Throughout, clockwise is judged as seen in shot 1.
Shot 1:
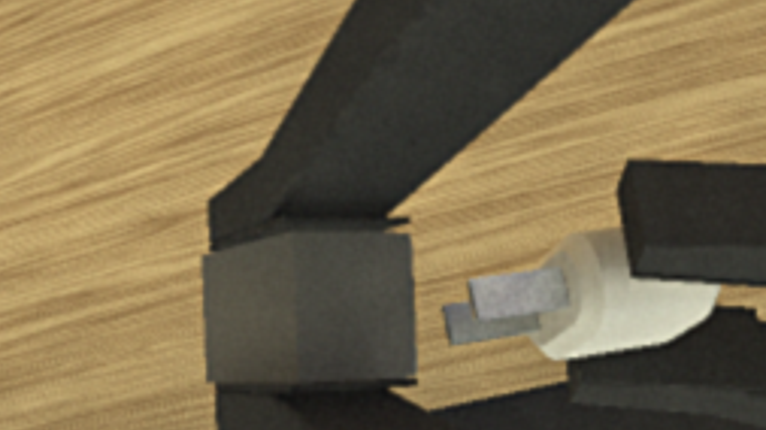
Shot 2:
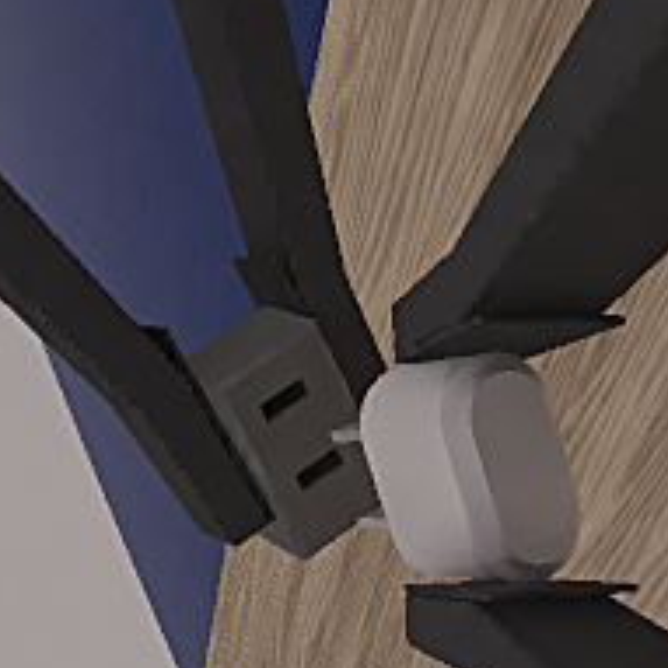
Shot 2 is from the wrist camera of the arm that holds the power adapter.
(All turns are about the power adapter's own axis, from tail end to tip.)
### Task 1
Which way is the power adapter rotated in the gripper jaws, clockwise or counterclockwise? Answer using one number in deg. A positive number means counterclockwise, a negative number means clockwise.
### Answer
-18.5
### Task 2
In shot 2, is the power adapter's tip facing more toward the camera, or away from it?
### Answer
Away
